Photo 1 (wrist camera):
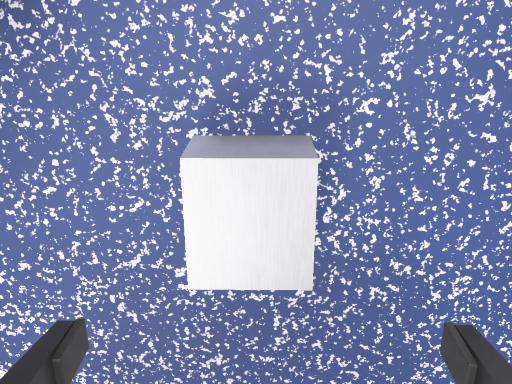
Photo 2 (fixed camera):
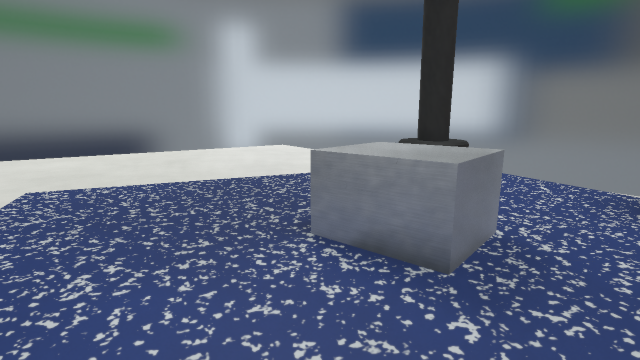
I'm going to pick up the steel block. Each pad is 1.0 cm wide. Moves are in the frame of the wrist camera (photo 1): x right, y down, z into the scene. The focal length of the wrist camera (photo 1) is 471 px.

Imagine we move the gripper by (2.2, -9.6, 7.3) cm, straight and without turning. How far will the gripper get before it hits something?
All the way

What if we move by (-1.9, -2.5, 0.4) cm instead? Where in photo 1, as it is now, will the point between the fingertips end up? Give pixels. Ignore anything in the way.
(198, 247)

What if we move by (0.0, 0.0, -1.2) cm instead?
(264, 348)

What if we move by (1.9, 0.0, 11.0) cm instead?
(295, 270)

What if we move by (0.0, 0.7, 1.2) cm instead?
(262, 343)
